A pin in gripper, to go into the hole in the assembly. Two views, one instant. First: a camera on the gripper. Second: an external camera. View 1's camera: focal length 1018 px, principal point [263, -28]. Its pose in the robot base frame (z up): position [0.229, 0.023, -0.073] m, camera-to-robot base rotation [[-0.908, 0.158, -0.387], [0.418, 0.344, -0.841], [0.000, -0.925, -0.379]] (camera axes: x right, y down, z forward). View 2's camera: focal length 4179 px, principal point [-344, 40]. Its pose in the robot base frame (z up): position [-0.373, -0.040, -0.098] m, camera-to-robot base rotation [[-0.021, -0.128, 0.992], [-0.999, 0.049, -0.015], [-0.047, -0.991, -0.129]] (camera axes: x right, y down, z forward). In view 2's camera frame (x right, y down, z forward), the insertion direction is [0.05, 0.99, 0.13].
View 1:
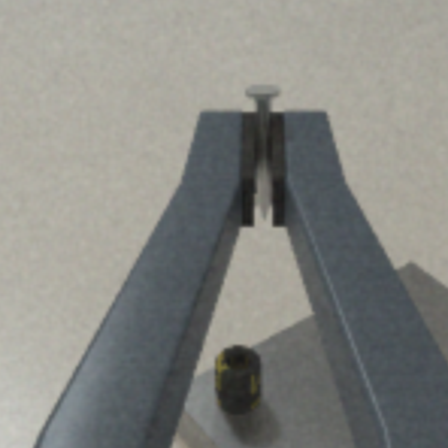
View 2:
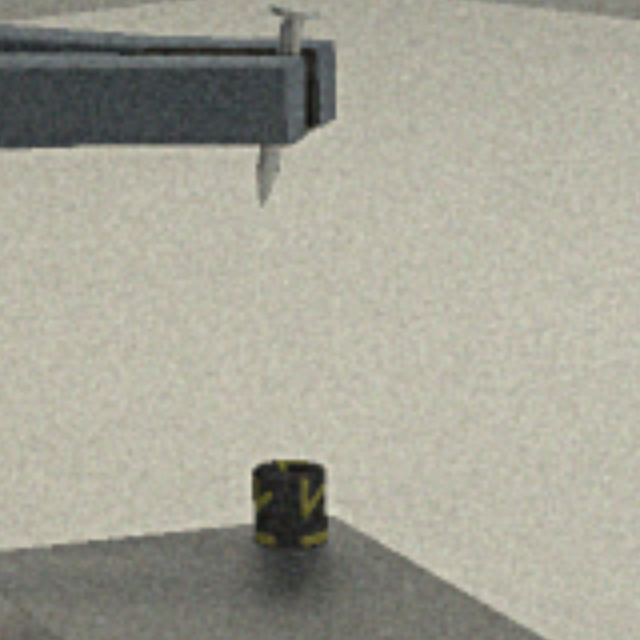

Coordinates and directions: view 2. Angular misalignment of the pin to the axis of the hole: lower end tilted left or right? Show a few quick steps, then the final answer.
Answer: Lower end at [261, 207]
20 mm back along its center line: [286, 57]
If it were straight, that would be at [256, 54]
The difference has a component of 29.7 px right
At about 7.84 px/mm, that's 29.7 / 7.84 = 3.8 mm
Its upper end leans asin(3.8 / 20) = 11° that way, so its lower end points left
=> Left
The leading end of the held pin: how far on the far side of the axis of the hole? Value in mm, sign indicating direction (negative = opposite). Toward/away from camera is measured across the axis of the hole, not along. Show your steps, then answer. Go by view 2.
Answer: View 2: lower end at [261, 207], hole at [288, 467]
View 1: lower end at [264, 220], hole at [238, 360]
Let g be the gap along the axis, d the offset away from view 2's camera, and s the offset to the right in view 2
s ≈ -2.6 mm
In view 2 it looks 33.6 mm out along the axis: 0.97 g + 0.23 d = 33.6
In view 1 it looks 5.4 mm across the axis (right is positive): -0.97 d - 0.24 s = 5.4
Solving: g = 35.8 mm, d = -4.9 mm
=> -4.9
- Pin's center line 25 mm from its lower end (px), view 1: [262, 97]
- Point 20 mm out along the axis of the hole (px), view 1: [237, 282]
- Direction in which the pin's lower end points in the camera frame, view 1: [0.01, 0.98, 0.19]
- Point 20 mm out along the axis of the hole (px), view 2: [284, 318]
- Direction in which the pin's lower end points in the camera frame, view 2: [-0.14, 0.97, 0.19]
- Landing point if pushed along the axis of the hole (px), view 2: [269, 476]
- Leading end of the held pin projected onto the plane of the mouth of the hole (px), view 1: [264, 364]
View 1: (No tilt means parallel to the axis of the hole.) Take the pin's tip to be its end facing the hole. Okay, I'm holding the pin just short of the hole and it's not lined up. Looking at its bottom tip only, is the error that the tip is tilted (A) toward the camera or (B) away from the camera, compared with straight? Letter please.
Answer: A
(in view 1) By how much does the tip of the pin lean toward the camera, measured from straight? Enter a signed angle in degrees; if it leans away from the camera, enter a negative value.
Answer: 11°
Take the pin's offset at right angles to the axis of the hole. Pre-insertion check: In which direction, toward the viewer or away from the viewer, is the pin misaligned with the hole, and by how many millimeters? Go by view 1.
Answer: Toward the viewer, 1.2 mm
